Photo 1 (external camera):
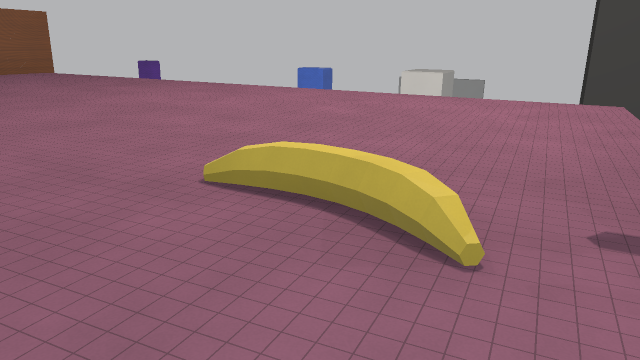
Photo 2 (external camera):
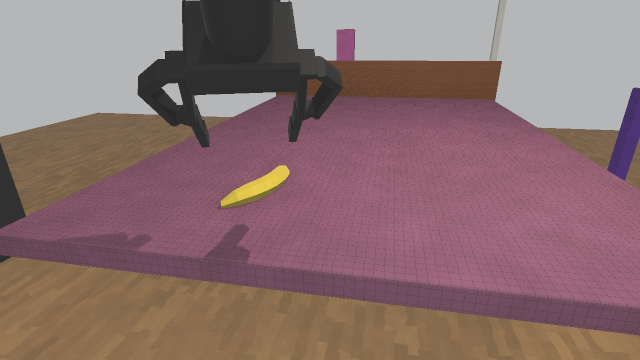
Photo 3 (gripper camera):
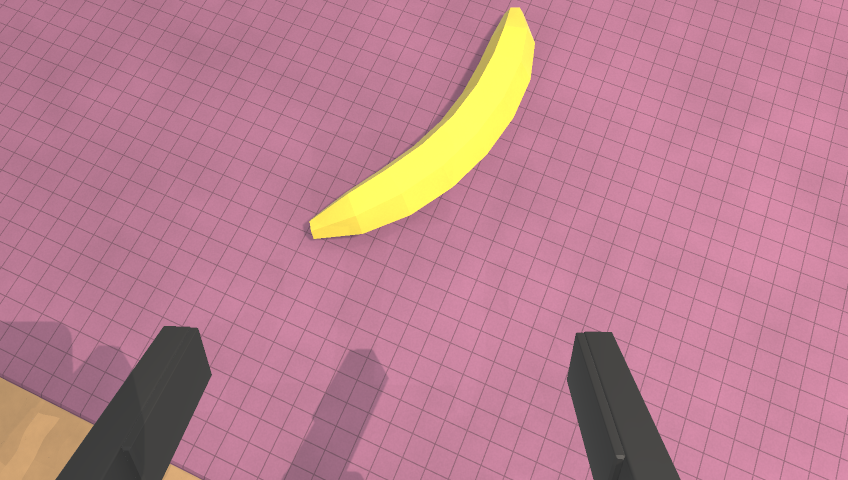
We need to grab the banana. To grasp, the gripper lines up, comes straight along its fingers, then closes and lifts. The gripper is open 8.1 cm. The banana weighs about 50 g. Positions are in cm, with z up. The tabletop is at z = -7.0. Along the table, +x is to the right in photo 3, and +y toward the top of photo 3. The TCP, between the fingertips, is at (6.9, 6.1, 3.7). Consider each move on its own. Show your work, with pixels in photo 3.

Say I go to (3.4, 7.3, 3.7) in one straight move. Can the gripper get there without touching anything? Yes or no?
Path of the gripper's tip: (387, 353) to (238, 300)
Height above the table: 10.7 cm to 10.7 cm
Nothing is in the way.
Answer: Yes

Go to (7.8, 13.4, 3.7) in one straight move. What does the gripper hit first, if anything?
Path of the gripper's tip: (387, 353) to (429, 68)
Height above the table: 10.7 cm to 10.7 cm
Nothing is in the way.
Answer: Nothing

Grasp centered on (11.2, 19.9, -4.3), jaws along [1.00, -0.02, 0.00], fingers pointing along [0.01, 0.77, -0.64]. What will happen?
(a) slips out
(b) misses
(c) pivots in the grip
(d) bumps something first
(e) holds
Open fingertips: (415, 52) and (600, 52)
Their height above the table: 2.7 cm
Way in: clear.
The fingers overlap it by 0.2 cm from their tips.
They meet a corner or a slope.
That's too steep for friction to hold.
Answer: a

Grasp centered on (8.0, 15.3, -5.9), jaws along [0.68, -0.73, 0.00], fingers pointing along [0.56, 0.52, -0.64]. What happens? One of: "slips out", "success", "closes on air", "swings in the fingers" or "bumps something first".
Open fingertips: (374, 105) and (500, 226)
Their height above the table: 1.1 cm
Way in: clear.
The fingers overlap it by 2.5 cm from their tips.
Width at the pads: 2.6 cm
Once gripped, the pads press on it about 5° from head-on.
Weight: about 50 g
Center of mass: (453, 130)
The pads can hold that.
Answer: success

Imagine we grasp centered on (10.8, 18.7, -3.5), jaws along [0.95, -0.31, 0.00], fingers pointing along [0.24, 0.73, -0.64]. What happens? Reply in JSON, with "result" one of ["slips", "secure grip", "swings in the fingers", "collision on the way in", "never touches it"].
Open fingertips: (409, 40) and (597, 89)
Their height above the table: 3.5 cm
Way in: clear.
Between the pads: nothing. They close 0.9 cm to the side of it.
Answer: {"result": "never touches it"}
